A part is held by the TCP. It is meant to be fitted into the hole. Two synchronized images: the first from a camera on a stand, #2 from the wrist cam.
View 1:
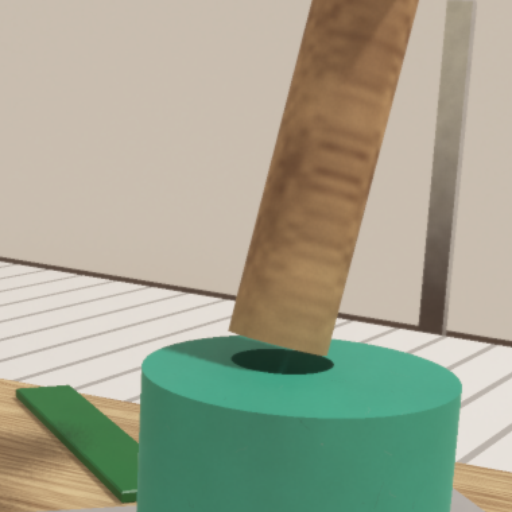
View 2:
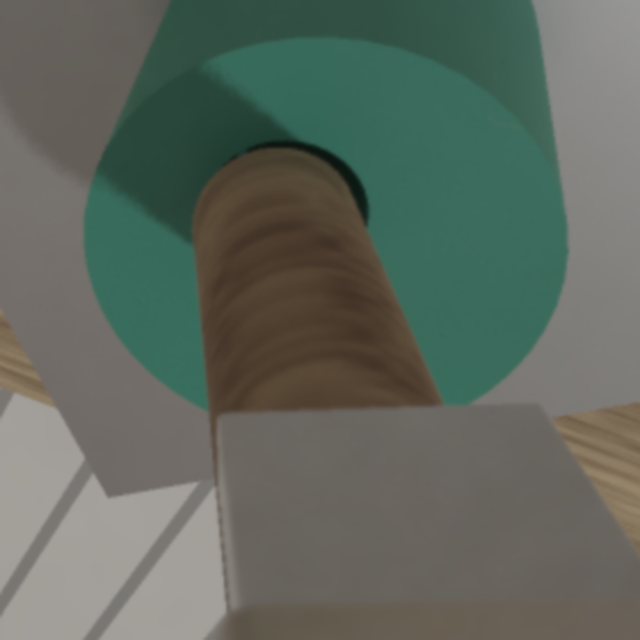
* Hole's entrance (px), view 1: (282, 361)
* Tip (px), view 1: (277, 343)
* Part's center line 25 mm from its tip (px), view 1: (305, 234)
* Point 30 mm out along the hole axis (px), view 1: (290, 228)
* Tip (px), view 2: (273, 225)
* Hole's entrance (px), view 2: (286, 212)
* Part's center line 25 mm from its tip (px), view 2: (291, 297)
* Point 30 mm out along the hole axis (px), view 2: (262, 333)
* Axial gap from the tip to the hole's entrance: 4 mm
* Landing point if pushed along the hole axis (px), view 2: (276, 211)
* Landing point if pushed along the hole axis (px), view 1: (276, 360)
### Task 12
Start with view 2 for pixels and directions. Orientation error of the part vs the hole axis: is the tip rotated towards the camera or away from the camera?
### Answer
Away
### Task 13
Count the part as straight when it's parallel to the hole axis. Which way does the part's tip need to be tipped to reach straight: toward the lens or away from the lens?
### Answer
Toward the lens, by 12.1°.
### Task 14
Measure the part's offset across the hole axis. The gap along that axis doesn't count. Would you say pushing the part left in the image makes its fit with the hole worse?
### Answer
Yes
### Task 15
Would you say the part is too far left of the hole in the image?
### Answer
Yes
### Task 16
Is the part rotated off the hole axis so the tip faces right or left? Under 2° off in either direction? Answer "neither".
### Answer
Left
